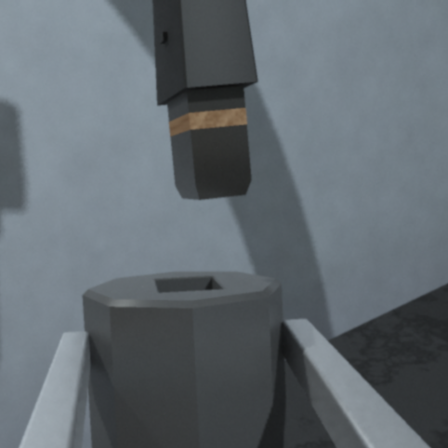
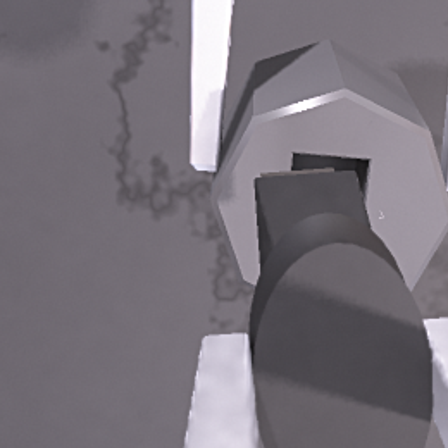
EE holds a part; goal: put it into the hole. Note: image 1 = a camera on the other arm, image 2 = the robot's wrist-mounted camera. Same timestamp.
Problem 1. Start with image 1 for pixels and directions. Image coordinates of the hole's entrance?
[187, 283]
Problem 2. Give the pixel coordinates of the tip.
[212, 196]
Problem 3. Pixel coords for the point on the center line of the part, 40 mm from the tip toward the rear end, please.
[197, 37]
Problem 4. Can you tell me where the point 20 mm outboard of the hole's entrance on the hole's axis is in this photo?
[183, 208]
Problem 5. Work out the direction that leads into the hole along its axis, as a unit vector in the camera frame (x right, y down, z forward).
[0.06, 1.00, 0.07]
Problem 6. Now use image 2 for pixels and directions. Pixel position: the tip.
[298, 218]
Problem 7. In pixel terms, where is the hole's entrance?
[325, 209]
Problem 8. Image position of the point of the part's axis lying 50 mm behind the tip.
[324, 315]
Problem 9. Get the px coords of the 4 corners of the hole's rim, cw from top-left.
[292, 153], [369, 160], [357, 263], [282, 257]
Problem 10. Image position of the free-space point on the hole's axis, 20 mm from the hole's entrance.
[330, 240]
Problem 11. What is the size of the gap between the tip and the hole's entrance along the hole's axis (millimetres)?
22.8 mm
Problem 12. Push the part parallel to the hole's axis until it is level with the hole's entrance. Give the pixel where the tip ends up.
[295, 184]
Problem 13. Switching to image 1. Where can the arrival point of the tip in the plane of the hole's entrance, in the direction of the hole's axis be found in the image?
[216, 284]
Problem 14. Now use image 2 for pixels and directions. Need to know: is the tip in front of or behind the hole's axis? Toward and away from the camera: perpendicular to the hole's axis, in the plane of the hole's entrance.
In front
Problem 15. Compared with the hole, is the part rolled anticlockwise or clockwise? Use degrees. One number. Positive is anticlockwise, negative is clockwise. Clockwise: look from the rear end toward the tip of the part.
9
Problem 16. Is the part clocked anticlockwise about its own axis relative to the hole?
Yes
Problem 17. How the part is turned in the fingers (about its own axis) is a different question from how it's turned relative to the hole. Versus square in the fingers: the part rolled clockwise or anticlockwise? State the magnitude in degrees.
0 deg
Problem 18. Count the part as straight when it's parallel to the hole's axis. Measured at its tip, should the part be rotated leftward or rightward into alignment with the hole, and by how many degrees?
Rightward, 3°
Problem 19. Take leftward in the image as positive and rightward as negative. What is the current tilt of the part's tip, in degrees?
3°
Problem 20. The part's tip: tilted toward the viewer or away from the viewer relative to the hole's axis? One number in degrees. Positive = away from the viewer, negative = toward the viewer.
1
